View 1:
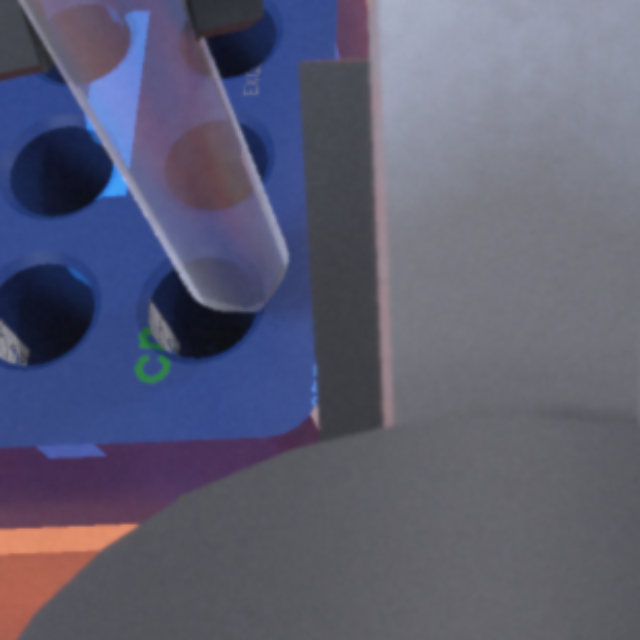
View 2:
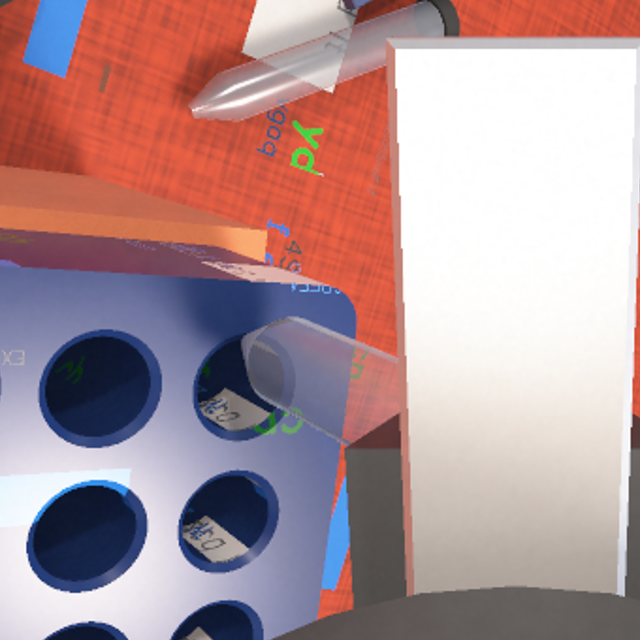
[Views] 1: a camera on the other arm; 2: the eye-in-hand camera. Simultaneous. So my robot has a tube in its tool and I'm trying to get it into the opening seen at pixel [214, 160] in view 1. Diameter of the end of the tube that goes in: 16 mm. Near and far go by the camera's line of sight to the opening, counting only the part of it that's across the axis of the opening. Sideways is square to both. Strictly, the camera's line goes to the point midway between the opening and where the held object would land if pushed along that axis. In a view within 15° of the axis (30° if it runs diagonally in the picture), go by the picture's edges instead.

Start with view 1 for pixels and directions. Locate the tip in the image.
(253, 300)
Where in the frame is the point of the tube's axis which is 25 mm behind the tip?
(220, 230)
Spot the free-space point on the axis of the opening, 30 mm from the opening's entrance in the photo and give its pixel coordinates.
(170, 62)
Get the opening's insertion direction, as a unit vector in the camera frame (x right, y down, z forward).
[0.02, 0.49, 0.87]
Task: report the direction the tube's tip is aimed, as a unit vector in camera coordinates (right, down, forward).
[0.02, 0.49, 0.87]
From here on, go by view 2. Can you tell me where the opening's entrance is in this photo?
(102, 389)
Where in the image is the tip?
(251, 343)
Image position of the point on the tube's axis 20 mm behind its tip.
(305, 369)
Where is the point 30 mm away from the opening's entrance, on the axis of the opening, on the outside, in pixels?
(176, 440)
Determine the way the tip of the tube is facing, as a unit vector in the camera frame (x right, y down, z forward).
[-0.64, -0.25, 0.72]
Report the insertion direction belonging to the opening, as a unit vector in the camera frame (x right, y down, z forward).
[-0.65, -0.25, 0.72]
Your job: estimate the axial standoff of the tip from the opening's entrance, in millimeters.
0
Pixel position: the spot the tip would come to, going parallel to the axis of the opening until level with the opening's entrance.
(250, 343)
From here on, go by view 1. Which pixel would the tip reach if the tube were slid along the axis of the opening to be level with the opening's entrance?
(254, 300)
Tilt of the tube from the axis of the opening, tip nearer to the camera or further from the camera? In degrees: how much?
0°
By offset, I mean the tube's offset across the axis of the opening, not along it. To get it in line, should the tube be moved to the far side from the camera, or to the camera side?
To the far side from the camera, 28 mm.
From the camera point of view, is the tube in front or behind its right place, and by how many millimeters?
In front, 28 mm
